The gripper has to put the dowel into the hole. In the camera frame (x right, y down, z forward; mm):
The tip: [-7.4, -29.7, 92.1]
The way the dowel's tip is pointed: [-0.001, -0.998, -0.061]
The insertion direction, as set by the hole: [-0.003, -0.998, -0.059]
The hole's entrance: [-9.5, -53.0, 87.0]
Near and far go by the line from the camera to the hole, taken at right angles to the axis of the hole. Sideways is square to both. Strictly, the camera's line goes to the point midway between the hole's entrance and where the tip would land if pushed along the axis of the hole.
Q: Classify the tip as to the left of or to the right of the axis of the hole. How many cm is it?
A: Right, 0.2 cm
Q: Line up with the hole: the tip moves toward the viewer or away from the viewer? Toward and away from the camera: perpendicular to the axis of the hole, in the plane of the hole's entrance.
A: Toward
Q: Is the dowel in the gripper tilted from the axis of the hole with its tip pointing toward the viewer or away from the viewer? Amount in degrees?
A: 0 degrees
